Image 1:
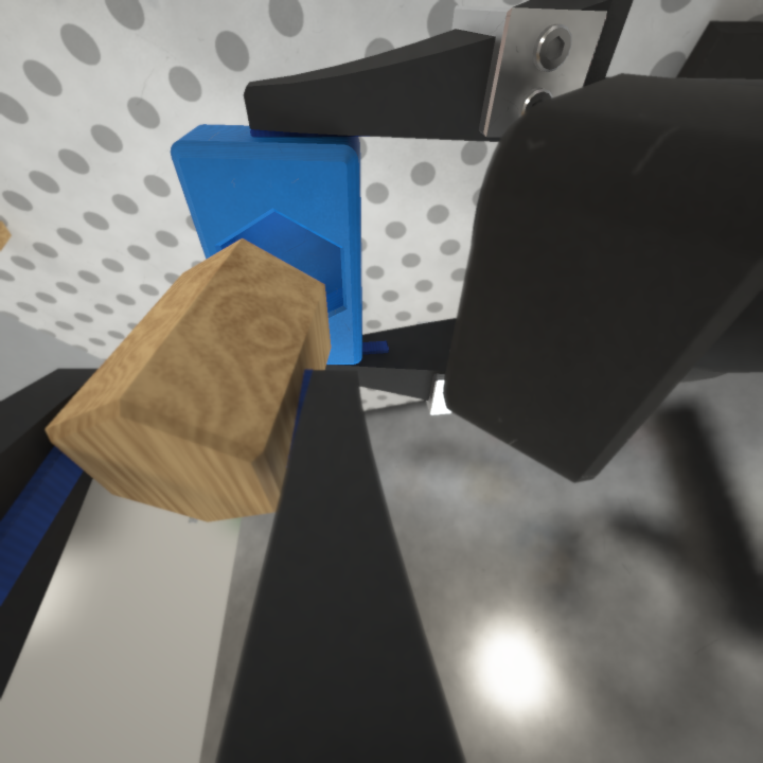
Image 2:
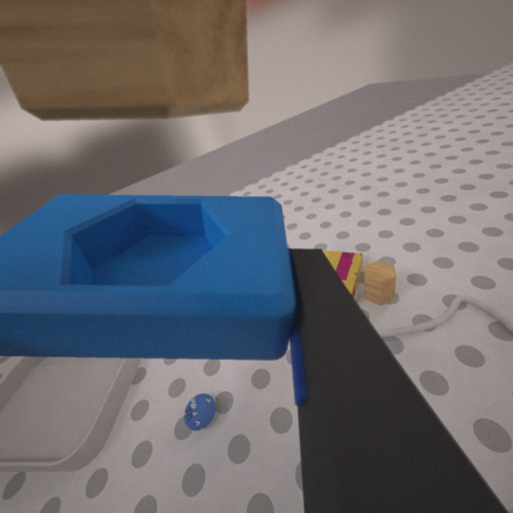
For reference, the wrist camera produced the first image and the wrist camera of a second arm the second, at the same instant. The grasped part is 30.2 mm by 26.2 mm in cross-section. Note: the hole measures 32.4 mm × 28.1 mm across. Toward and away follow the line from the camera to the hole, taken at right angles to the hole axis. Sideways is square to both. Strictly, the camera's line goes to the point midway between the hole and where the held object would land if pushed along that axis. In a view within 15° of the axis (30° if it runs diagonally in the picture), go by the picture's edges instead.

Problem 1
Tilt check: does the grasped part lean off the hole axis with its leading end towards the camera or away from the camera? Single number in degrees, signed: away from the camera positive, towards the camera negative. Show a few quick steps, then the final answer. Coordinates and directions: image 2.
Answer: If it were straight, the grasped part would be seen about 81° from end-on
It's seen about 88° from end-on
Its rear end leans 88 - 81 = 7° away from the camera, so its leading end points towards the camera
Answer: -7

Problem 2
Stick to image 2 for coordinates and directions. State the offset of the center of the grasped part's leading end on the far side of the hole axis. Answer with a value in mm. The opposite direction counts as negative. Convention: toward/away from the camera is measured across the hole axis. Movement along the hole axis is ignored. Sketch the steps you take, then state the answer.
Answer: Image 2: leading end at (147, 113), hole at (147, 232)
Image 1: leading end at (263, 309), hole at (285, 279)
Let g be the gap along the axis, d the offset away from image 2's camera, and s the offset to the right in image 2
s ≈ 5.4 mm
In image 2 it looks 16.8 mm out along the axis: 0.86 g + 0.52 d - 0.03 s = 16.8
In image 1 it looks -2.2 mm across the axis (right is positive): -0.66 d - 0.76 s = -2.2
Solving: g = 21.5 mm, d = -2.9 mm
Answer: -2.9

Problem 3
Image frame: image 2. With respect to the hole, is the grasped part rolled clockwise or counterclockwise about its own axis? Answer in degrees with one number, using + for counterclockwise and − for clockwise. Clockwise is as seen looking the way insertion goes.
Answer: 0

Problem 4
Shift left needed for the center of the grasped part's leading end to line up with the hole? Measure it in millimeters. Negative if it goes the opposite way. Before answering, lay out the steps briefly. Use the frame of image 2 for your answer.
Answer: Leading end at (147, 113), hole at (147, 232)
Gap along the axis ≈ 21.6 mm
Pushed straight in, it lands at (177, 233)
Its miss has a component of 28.0 px right
Scale that way ≈ 5.16 px/mm
Offset = 28.0 / 5.16 = 5.4 mm
Answer: 5.4

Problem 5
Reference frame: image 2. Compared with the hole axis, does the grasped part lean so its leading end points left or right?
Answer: Left

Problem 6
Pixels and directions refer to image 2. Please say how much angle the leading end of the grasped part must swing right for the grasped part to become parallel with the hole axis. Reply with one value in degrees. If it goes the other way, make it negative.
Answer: 2
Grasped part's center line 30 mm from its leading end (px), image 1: (197, 435)
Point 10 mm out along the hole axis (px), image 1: (278, 302)
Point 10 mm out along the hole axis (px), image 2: (132, 186)
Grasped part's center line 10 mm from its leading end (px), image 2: (126, 21)
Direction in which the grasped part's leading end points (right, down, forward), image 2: [0.02, 0.84, 0.55]
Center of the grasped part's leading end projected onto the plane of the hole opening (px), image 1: (282, 256)
